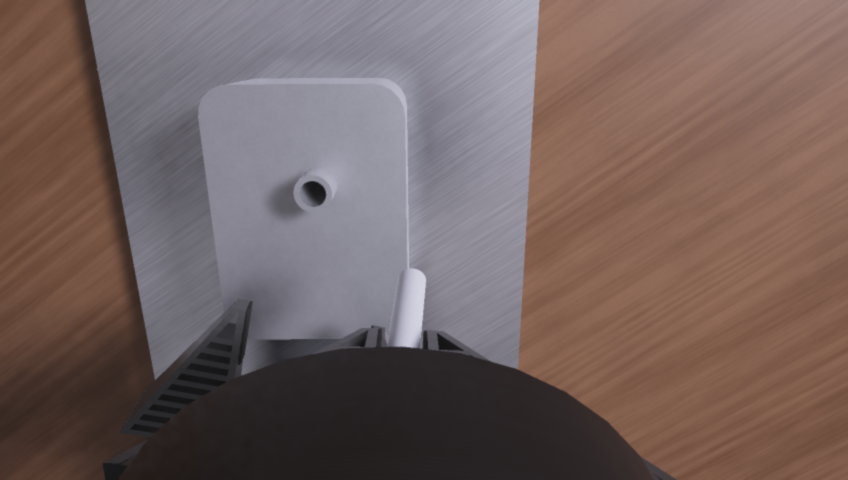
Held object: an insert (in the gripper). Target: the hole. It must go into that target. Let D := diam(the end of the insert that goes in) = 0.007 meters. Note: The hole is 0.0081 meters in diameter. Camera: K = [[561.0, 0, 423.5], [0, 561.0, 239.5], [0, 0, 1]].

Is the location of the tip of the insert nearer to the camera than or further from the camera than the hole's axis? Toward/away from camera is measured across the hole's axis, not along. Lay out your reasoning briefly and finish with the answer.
Tip at (411, 279), hole at (312, 194)
Gap along the axis ≈ 35.3 mm
Pushed straight in, it lands at (412, 235)
Its miss has a component of 9.4 px further from the camera
Scale that way ≈ 3.13 px/mm
Offset = 9.4 / 3.13 = 3.0 mm
Answer: Further
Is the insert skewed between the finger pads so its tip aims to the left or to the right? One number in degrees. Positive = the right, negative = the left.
3
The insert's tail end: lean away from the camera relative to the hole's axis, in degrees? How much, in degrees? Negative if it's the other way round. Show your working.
Tip at (411, 279)
20 mm back along its center line: (404, 335)
If it were straight, that would be at (411, 316)
The difference has a component of 21.6 px further from the camera
At about 4.15 px/mm, that's 21.6 / 4.15 = 5.2 mm
Its tail end leans asin(5.2 / 20) = 15° that way, so its tip points nearer to the camera
Answer: 15
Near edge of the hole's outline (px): (316, 181)
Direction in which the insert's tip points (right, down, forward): [0.06, -0.55, 0.83]
